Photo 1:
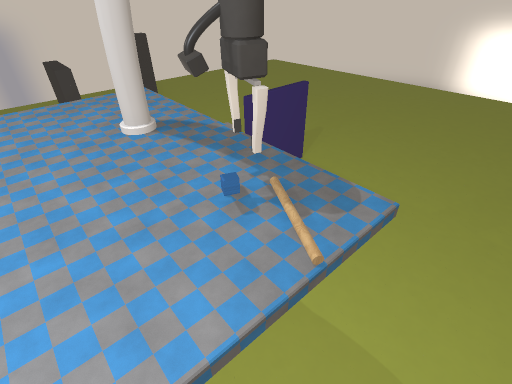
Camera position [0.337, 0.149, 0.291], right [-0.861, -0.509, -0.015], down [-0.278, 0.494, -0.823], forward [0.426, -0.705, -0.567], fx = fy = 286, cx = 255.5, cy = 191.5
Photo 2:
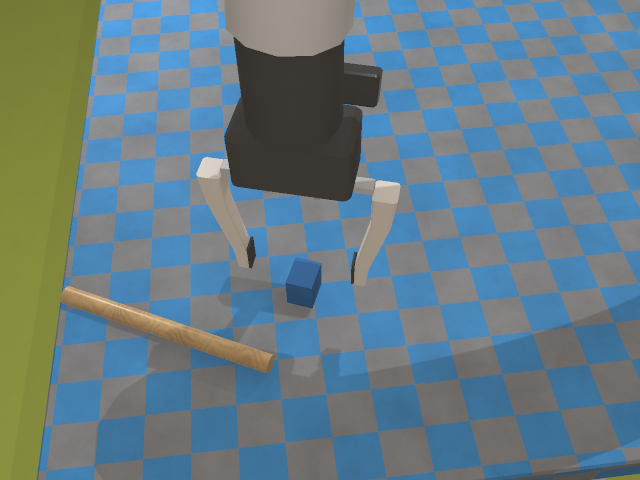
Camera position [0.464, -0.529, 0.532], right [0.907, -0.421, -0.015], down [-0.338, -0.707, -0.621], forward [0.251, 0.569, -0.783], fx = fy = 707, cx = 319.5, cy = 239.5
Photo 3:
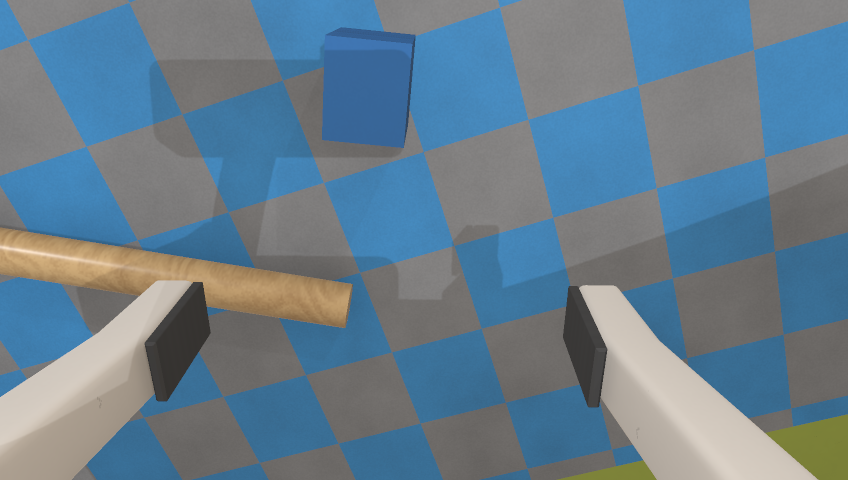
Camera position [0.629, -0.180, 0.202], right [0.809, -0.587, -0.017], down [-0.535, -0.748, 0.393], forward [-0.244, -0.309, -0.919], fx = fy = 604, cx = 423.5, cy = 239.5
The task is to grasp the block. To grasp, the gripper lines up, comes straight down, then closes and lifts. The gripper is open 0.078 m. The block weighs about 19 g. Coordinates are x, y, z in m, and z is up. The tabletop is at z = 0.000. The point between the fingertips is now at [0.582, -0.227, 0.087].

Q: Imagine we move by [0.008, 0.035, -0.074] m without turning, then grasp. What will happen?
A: It's held firmly, and lifts cleanly.

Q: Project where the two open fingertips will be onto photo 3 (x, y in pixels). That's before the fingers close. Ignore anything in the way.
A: [230, 94] and [482, 96]

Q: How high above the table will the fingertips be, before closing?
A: 0.013 m
